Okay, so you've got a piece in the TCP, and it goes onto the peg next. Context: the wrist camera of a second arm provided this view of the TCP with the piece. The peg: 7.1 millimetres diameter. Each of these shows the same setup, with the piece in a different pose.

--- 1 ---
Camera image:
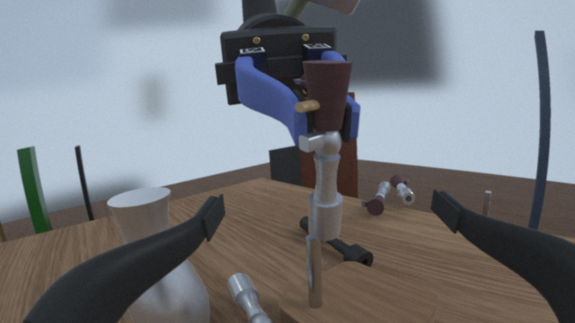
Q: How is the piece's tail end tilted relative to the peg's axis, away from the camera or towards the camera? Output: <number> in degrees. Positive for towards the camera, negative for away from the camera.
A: 13
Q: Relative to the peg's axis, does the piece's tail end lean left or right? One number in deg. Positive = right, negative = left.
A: 3
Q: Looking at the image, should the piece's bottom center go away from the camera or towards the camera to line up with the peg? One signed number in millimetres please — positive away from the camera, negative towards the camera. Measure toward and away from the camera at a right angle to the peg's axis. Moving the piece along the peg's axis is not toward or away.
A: -2.3
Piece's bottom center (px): (324, 231)
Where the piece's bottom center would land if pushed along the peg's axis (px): (324, 234)

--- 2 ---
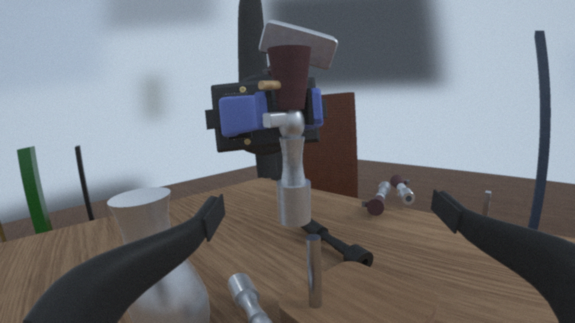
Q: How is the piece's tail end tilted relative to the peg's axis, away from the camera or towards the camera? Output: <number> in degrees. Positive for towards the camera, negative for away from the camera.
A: 3
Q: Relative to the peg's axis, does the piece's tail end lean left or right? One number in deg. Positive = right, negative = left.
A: 2
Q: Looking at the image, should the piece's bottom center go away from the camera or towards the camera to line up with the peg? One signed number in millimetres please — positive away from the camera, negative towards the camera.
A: -1.8
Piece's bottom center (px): (294, 220)
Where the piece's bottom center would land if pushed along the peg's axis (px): (295, 236)

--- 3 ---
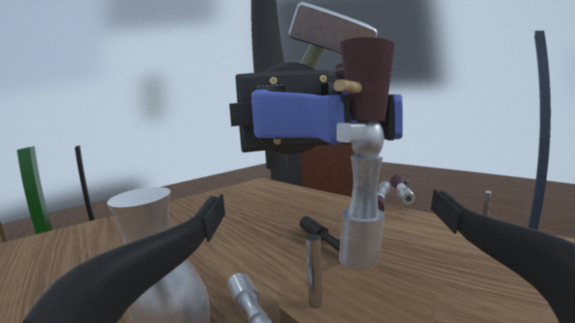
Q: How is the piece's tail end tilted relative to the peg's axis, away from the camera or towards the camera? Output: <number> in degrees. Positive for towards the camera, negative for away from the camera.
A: -2
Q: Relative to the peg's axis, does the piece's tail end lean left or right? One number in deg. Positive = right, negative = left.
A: 4
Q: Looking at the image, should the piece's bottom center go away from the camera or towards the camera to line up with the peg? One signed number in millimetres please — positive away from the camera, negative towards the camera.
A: 26.7
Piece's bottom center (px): (359, 259)
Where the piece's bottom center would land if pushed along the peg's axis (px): (358, 267)

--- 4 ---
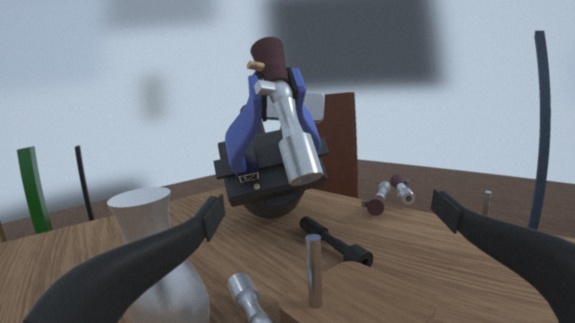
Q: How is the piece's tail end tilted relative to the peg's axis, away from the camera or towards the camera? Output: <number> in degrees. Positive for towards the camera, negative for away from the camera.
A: -29
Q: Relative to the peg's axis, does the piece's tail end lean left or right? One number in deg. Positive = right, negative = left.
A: -13
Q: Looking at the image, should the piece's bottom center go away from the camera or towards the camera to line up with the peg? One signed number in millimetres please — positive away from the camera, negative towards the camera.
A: 3.6
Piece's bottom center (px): (306, 179)
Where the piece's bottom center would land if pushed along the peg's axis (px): (309, 241)

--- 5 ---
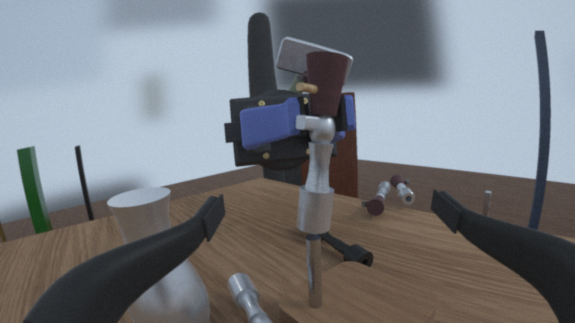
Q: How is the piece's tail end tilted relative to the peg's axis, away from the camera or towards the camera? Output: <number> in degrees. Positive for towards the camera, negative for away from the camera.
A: -2
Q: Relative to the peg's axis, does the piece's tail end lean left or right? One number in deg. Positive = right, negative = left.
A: 8
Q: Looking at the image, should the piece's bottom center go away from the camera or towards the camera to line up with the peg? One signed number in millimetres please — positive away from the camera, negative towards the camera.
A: 1.4
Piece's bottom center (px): (313, 227)
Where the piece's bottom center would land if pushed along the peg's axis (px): (313, 238)

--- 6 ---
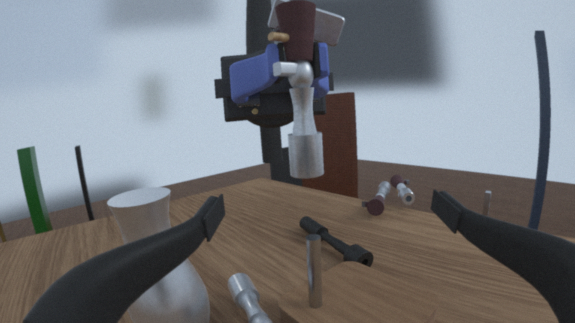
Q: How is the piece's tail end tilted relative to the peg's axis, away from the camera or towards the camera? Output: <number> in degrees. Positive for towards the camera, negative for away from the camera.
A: 1
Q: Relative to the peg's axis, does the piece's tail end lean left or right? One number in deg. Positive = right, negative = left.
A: 0
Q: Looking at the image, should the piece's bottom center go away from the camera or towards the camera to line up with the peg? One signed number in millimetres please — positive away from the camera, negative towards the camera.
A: -4.7
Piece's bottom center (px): (307, 174)
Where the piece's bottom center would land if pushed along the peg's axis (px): (310, 233)

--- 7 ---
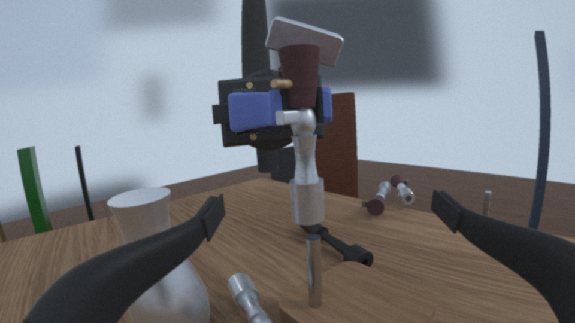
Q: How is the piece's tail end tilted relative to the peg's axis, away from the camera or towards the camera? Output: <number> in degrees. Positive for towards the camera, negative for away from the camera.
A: 0
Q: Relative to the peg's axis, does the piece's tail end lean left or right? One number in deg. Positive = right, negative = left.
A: 0
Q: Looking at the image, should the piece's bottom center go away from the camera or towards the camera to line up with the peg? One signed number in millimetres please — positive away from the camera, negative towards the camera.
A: -1.6
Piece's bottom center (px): (308, 218)
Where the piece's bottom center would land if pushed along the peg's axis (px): (309, 236)

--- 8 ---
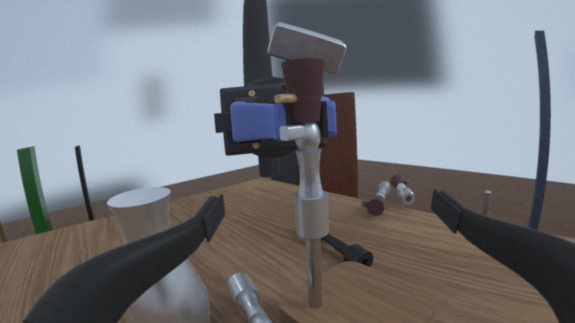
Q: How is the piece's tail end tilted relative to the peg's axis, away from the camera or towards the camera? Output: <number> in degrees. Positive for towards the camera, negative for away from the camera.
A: 0
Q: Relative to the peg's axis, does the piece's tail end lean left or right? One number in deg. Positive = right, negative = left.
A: 0
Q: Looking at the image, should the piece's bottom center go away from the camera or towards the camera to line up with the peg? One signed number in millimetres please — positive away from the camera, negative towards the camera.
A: 0.0
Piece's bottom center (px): (312, 232)
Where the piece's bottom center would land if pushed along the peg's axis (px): (312, 237)
